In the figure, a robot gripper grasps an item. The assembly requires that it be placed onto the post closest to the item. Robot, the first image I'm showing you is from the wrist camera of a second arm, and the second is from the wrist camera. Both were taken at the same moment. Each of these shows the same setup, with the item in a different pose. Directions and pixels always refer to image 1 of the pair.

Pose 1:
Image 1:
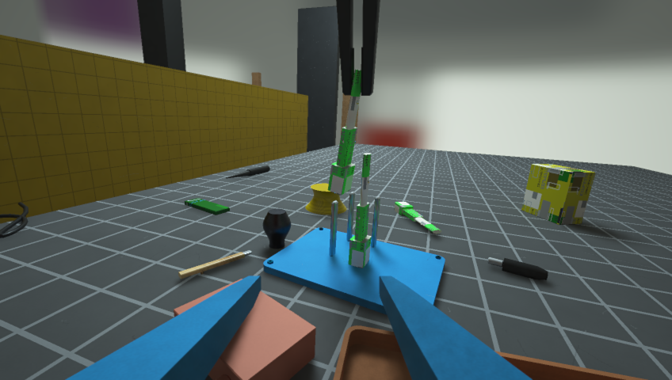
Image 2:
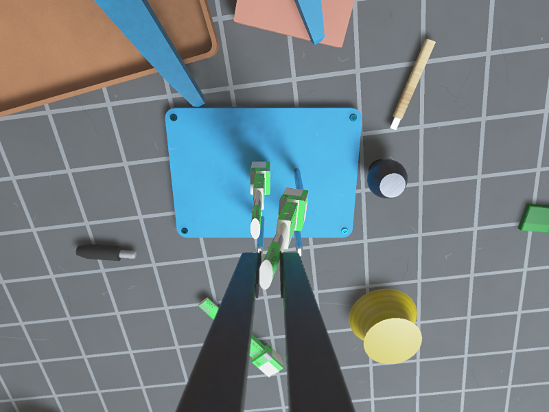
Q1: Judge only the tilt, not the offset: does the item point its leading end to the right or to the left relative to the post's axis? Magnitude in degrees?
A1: Left, 6.0°

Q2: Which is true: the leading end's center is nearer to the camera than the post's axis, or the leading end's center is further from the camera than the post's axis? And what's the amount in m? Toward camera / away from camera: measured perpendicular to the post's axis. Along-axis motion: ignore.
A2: Nearer, 0.0024 m

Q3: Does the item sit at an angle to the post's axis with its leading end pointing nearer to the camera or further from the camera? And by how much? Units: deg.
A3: Further, 9.4°

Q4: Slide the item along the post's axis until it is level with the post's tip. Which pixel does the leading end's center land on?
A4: [338, 202]

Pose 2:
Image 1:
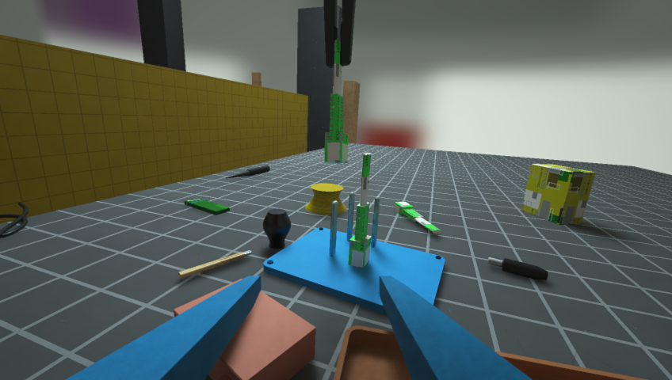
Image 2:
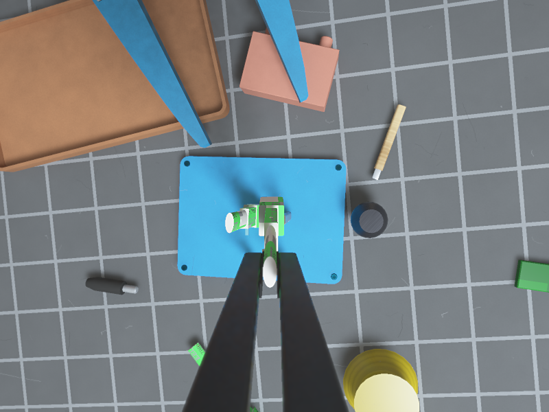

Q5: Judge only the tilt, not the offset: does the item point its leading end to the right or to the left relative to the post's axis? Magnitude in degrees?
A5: Right, 1.9°

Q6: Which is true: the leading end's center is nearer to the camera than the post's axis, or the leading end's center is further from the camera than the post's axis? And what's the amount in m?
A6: Nearer, 0.0071 m

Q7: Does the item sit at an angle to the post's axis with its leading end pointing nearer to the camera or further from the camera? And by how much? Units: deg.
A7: Nearer, 12.8°

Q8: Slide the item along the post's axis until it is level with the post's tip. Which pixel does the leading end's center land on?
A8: [334, 204]

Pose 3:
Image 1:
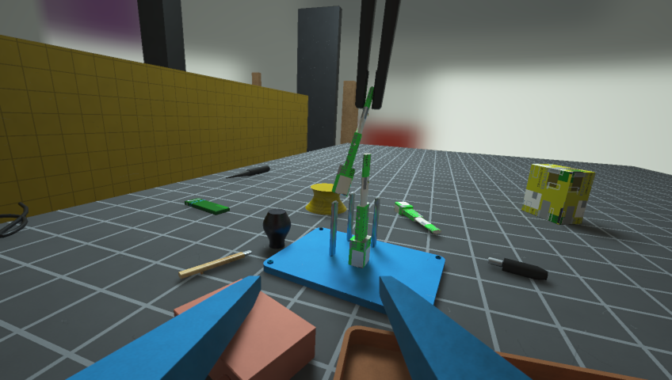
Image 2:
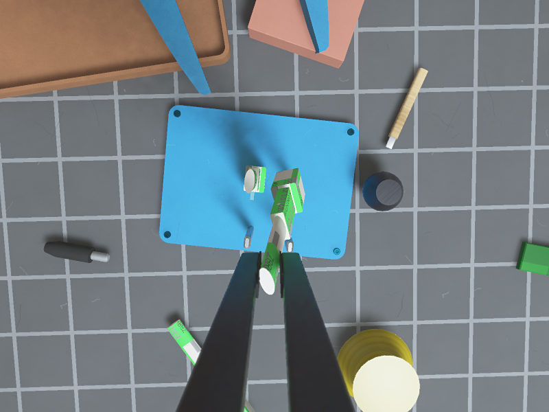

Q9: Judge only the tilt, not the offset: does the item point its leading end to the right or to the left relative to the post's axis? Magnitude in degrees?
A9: Left, 14.3°

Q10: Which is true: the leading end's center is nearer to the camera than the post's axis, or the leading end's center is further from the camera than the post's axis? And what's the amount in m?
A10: Nearer, 0.0018 m

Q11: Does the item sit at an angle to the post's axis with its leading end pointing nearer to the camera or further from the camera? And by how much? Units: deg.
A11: Nearer, 16.7°

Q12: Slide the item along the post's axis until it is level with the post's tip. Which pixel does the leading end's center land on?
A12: [339, 202]

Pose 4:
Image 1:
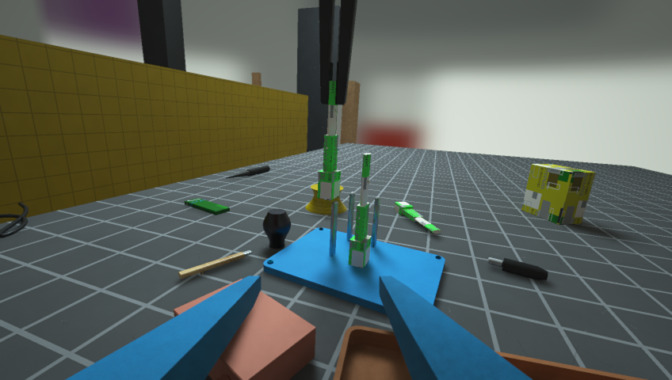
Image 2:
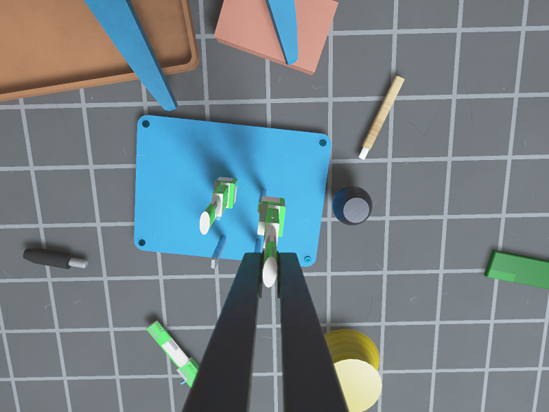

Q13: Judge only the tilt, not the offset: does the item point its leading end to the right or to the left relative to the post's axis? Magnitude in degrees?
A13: 0.0°

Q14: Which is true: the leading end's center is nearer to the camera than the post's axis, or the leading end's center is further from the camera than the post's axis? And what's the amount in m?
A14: Further, 0.0026 m

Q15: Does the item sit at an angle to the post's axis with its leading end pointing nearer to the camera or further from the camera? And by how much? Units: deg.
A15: 0.0°

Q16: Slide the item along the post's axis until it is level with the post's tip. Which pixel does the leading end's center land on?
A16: [328, 200]
